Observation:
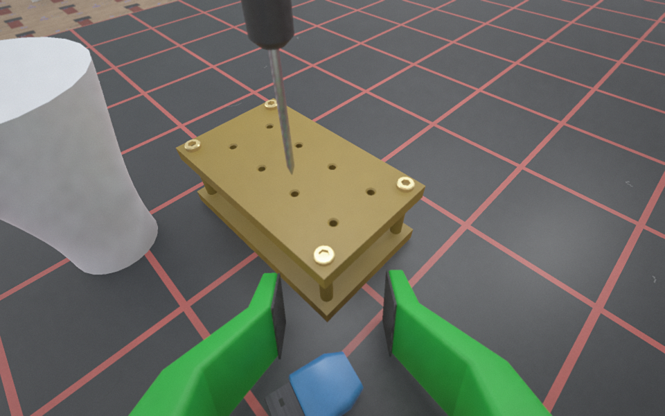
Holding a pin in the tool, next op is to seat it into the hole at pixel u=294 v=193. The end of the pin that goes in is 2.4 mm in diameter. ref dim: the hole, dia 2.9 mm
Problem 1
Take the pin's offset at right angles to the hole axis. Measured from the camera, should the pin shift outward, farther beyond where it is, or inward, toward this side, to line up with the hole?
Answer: Outward
